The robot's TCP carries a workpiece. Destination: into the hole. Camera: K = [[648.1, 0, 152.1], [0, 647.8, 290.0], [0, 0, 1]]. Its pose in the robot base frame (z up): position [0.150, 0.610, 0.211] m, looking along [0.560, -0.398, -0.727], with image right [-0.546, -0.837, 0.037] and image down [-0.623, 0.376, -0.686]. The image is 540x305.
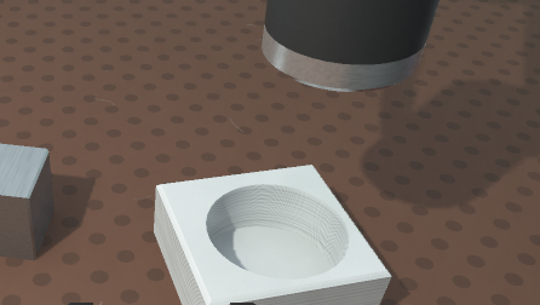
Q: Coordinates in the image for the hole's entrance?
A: (277, 228)

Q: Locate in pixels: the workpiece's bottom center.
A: (338, 55)

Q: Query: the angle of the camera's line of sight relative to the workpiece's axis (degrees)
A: 65

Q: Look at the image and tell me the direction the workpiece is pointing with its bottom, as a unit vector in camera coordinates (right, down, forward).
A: [0.00, 0.69, 0.72]

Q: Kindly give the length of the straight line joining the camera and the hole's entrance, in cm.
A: 28.3 cm

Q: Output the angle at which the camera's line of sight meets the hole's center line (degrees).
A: 50

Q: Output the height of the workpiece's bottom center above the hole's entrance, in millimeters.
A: 76.4

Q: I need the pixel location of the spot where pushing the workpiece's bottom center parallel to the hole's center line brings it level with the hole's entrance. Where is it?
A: (294, 224)

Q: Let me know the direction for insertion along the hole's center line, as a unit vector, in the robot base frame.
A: [0.00, 0.00, -1.00]

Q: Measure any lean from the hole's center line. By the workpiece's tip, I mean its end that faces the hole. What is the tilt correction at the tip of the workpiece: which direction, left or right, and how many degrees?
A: Left, 2°

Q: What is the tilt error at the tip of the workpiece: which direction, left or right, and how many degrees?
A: Right, 2°

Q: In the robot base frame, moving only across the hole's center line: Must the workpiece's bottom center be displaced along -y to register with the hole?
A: No

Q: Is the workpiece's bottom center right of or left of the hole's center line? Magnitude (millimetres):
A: 6.7 mm right

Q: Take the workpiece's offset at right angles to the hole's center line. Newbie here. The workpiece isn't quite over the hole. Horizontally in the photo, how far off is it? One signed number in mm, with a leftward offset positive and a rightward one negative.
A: -6.7 mm

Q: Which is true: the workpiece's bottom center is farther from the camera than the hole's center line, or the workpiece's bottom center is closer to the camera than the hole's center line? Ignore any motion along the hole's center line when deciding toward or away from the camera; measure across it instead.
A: Farther

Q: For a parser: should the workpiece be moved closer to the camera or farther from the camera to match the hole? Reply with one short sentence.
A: It should be moved closer to the camera.
